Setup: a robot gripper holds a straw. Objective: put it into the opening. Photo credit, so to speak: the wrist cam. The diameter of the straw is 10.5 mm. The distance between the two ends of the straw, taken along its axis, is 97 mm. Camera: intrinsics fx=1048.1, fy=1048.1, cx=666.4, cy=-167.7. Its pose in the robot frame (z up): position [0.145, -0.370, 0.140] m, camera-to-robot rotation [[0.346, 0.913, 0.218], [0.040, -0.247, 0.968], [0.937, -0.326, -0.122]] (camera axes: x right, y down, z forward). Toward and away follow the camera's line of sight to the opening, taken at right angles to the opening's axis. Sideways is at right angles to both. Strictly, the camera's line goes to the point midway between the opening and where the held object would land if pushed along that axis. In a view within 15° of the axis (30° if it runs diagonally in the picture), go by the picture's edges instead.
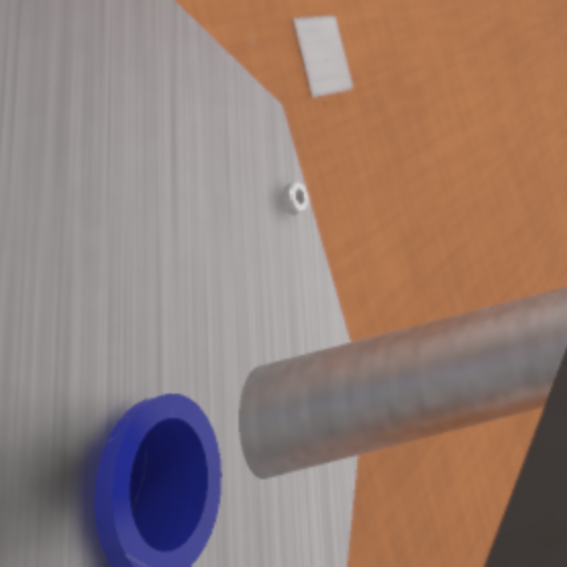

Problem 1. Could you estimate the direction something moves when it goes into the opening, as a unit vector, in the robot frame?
[0.00, 0.00, -1.00]

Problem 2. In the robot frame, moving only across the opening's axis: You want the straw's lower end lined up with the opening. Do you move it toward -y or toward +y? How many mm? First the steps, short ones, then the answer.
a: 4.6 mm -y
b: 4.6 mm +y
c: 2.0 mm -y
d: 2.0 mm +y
Move toward the bottom of the picture ≈ 3.1 mm, along [0.80, -0.60, 0.00]
Move away from the viewer ≈ -3.4 mm, along [0.60, 0.80, 0.00]
y: 3.1 × -0.6 + -3.4 × 0.8 = -4.6 mm
Final answer: a

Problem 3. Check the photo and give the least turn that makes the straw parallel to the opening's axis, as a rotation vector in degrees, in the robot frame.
[5, -6, 0]

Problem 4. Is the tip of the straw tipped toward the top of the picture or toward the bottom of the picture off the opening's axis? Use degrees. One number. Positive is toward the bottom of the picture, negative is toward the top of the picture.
-1

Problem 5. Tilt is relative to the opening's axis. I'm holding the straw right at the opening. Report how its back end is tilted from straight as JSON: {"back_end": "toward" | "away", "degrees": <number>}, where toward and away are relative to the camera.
{"back_end": "away", "degrees": 8}

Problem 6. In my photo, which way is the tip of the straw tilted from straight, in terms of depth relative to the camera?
Toward the camera

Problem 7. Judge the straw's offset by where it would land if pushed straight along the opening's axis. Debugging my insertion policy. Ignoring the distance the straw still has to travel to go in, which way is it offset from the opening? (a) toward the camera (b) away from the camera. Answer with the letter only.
b

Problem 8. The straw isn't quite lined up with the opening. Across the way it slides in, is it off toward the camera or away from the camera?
away

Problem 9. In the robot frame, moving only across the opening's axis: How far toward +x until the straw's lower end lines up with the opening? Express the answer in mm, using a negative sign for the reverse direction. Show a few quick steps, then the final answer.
Move toward the bottom of the picture ≈ 3.1 mm, along [0.80, -0.60, 0.00]
Move away from the viewer ≈ -3.4 mm, along [0.60, 0.80, 0.00]
x: 3.1 × 0.8 + -3.4 × 0.6 = 0.4 mm
Final answer: 0.4
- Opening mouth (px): [170, 482]
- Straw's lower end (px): [263, 421]
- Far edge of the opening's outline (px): [207, 471]
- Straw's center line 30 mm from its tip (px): [543, 349]
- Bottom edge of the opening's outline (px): [174, 550]
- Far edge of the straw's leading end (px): [285, 415]
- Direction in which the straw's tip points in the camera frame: [-0.97, 0.25, 0.01]
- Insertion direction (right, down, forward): [-0.94, 0.33, 0.12]
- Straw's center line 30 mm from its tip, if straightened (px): [530, 343]
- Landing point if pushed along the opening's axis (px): [190, 442]
